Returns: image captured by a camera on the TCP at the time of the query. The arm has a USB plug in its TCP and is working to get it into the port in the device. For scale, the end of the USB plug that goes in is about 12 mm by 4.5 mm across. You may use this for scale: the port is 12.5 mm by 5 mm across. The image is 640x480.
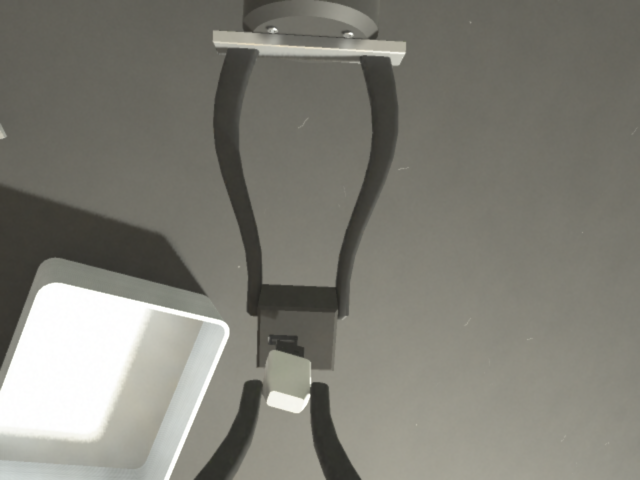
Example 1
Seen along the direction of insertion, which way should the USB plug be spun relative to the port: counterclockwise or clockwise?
It should be spun counterclockwise.
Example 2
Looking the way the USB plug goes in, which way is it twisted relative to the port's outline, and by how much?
Clockwise, 16°
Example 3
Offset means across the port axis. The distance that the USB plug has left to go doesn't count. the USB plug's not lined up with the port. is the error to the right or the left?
to the right
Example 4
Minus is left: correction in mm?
-3 mm
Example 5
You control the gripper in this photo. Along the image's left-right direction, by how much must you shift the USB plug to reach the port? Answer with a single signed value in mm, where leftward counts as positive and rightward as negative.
+3 mm
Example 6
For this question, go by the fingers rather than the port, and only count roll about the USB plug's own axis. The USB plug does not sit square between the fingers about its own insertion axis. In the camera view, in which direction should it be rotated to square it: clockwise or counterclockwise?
Counterclockwise
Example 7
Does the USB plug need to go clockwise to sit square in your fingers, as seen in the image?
No
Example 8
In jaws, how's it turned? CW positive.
+16°
